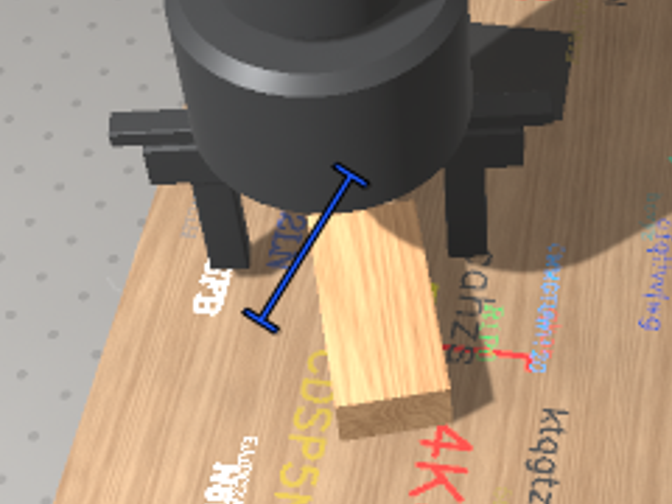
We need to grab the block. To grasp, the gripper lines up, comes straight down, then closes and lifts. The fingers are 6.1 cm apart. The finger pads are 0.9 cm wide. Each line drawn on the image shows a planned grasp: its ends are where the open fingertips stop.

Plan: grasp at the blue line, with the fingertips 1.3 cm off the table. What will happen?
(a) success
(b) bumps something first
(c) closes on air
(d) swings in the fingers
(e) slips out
e
